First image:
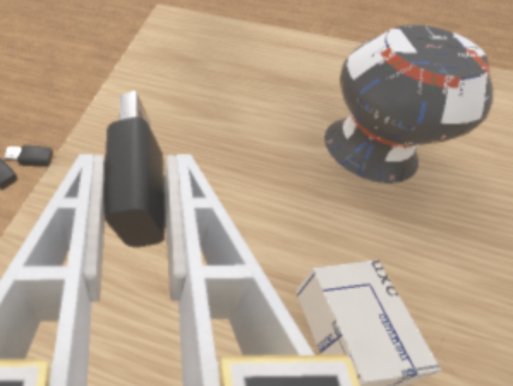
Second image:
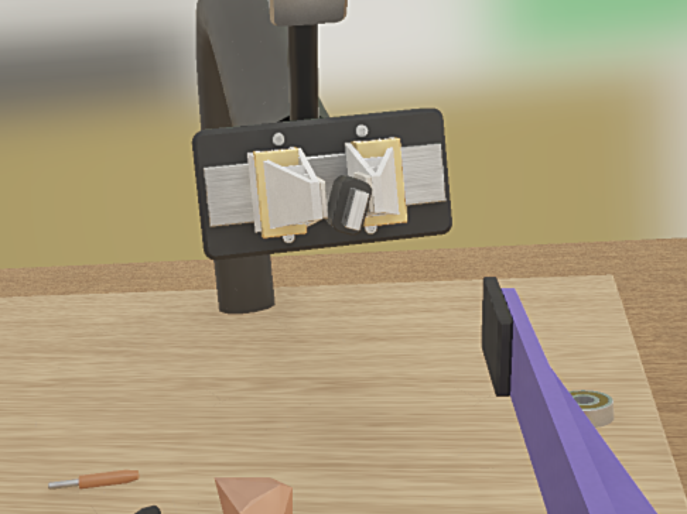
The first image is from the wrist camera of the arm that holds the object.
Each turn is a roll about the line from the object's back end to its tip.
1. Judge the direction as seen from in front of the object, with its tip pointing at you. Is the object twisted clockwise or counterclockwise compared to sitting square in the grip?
Clockwise
